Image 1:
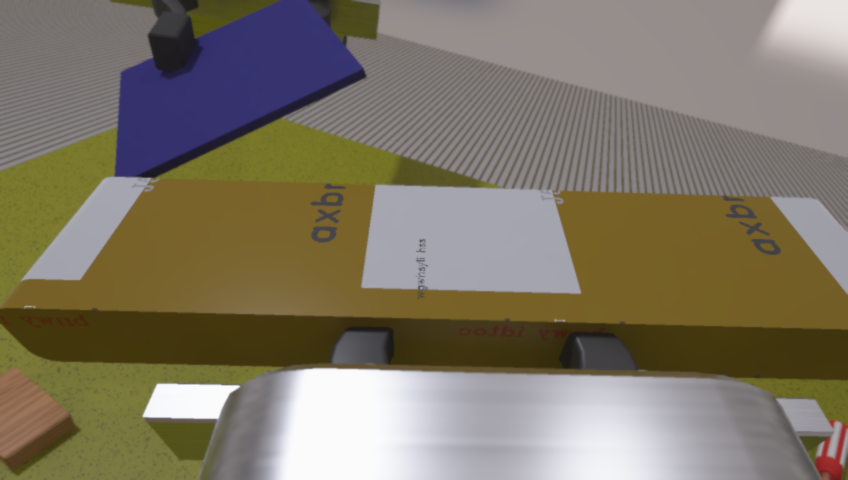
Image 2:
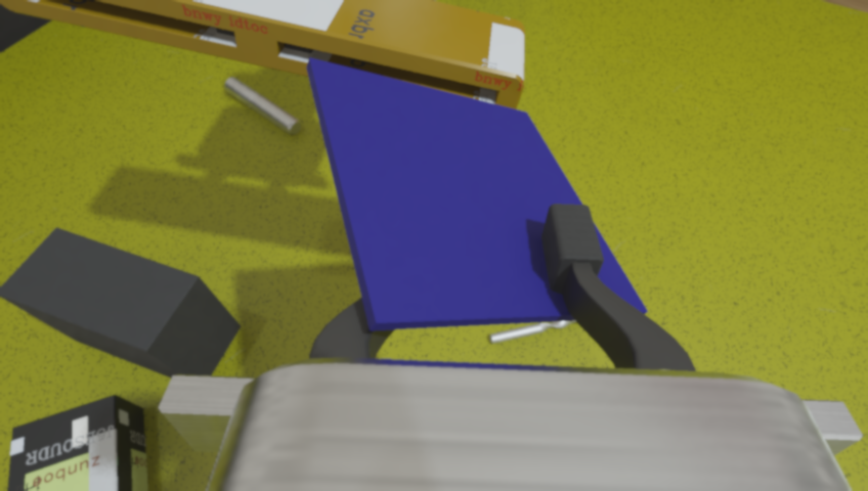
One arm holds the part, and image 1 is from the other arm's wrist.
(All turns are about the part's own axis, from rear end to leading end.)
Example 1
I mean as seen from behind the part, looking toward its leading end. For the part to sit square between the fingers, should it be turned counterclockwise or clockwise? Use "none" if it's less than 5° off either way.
counterclockwise
